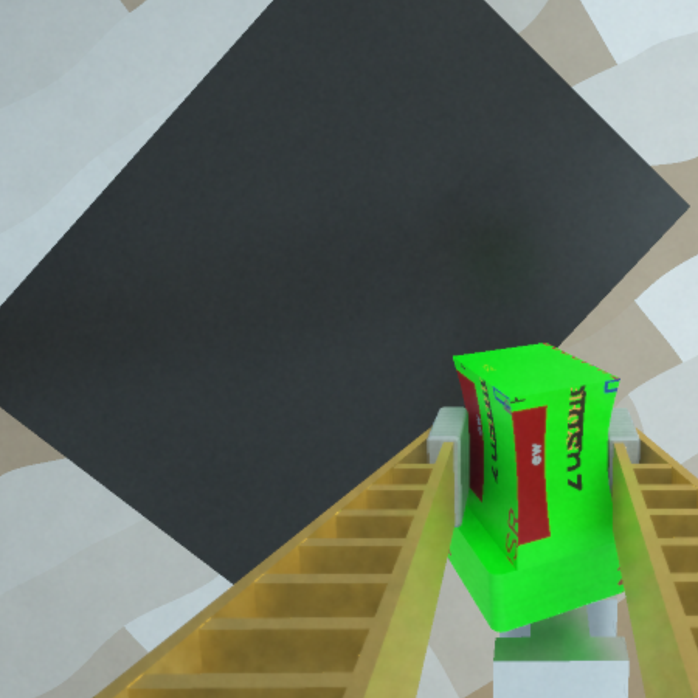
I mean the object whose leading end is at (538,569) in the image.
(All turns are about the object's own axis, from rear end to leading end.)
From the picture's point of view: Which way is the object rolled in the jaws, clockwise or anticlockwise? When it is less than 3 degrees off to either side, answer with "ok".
Anticlockwise
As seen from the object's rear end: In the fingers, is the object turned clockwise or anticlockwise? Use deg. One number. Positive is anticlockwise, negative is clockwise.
25
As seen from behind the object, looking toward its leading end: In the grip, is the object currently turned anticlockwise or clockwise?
Anticlockwise
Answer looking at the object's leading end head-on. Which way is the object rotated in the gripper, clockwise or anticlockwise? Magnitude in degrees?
Clockwise, 25 degrees
